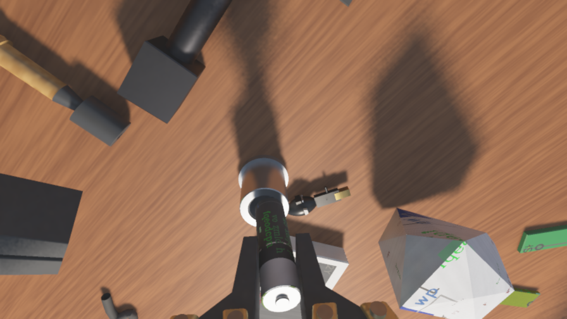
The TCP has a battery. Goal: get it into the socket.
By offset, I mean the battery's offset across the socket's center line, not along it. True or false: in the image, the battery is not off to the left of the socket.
True
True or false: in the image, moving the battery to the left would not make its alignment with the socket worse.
True
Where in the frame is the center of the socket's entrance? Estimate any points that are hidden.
[264, 208]
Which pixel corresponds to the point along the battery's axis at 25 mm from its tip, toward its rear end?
[274, 246]
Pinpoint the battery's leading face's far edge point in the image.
[269, 220]
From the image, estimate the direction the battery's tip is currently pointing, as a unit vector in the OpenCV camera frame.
[-0.13, -0.47, 0.87]
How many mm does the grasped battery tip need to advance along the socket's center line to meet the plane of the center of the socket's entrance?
0.5 mm
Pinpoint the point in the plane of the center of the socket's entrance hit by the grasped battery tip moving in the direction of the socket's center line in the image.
[269, 208]
